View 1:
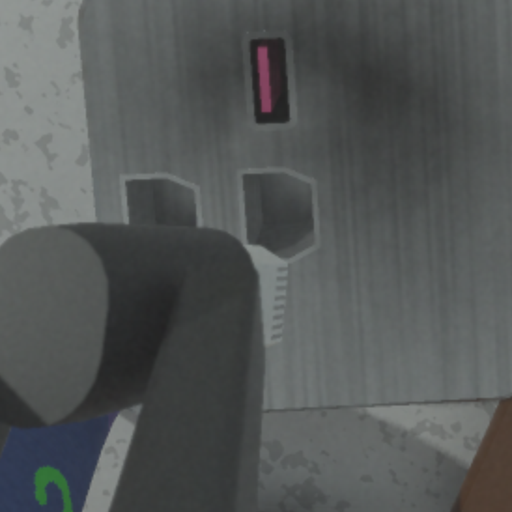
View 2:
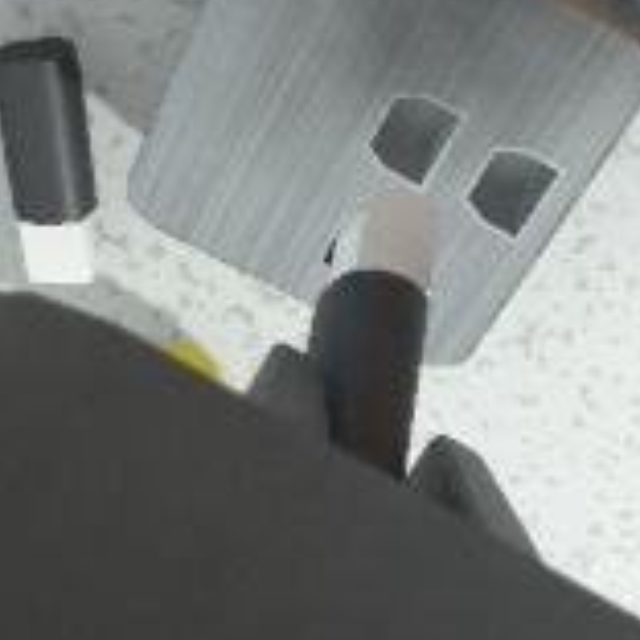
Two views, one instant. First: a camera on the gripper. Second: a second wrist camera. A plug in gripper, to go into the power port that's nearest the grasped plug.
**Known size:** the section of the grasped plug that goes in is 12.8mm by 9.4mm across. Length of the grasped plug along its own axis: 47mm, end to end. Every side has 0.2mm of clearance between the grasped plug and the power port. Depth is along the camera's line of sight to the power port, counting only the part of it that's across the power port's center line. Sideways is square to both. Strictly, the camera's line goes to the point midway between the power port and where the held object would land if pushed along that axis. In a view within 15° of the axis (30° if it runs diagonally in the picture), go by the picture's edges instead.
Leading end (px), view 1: (248, 299)
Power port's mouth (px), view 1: (279, 215)
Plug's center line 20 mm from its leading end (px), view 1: (179, 307)
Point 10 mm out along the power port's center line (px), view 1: (269, 243)
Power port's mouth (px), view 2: (411, 137)
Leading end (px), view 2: (387, 215)
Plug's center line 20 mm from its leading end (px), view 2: (365, 343)
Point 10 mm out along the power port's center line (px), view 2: (403, 163)
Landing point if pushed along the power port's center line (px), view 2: (411, 137)
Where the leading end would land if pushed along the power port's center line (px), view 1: (279, 215)
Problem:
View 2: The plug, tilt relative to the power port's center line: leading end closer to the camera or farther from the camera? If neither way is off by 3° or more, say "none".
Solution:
Closer
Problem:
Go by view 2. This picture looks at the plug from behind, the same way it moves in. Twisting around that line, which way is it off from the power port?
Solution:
Clockwise.
